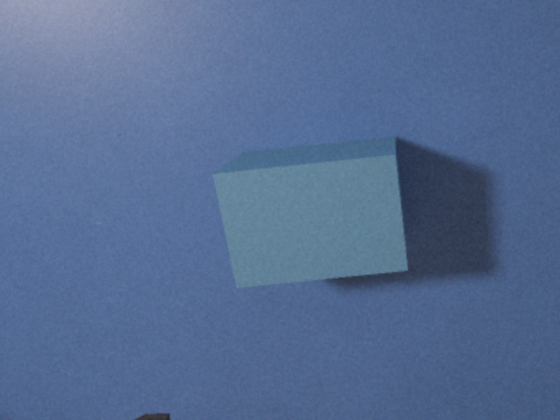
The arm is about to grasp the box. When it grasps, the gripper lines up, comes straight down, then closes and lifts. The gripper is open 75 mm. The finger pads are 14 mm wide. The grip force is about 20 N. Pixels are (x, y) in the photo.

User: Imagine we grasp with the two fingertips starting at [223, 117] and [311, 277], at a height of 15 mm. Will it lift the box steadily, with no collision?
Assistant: Yes.
